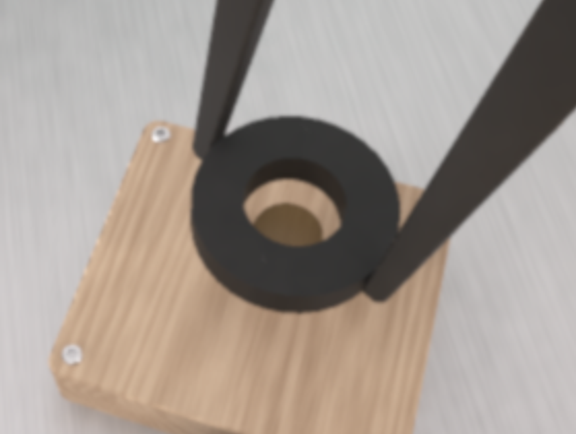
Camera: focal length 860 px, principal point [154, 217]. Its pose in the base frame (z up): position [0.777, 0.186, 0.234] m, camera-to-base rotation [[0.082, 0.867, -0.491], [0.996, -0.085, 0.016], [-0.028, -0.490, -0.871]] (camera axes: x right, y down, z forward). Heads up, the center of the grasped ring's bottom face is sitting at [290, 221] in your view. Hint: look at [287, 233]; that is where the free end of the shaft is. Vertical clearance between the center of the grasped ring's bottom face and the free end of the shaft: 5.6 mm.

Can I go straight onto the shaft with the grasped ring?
Yes. It's lined up and straight, so guide it straight on.
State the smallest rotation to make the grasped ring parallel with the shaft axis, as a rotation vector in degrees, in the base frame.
[0, 0, 0]
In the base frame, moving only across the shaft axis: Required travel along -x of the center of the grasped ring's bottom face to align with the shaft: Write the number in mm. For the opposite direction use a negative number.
0
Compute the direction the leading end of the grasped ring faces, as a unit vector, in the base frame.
[0.00, 0.00, -1.00]
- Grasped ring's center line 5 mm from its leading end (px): [292, 210]
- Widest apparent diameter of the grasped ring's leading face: 202 px
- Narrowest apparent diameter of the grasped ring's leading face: 173 px
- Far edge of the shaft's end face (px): [294, 203]
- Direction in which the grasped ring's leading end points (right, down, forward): [0.03, 0.49, 0.87]
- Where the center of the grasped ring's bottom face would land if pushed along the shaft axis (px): [287, 233]
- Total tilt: 0°
